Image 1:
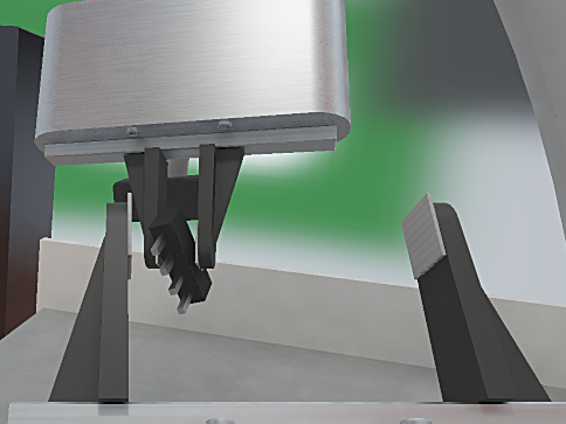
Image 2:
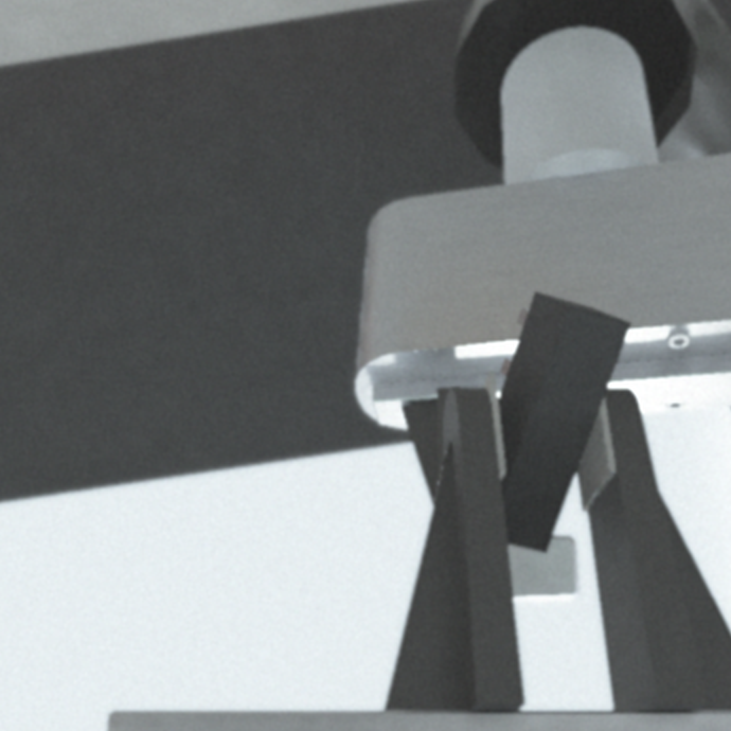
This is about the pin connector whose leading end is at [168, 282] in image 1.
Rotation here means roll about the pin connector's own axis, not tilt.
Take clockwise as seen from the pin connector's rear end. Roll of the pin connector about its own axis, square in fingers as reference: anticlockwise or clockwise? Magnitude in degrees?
Clockwise, 15.8°

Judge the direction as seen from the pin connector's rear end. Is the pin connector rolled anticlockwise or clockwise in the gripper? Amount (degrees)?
Clockwise, 15.8°
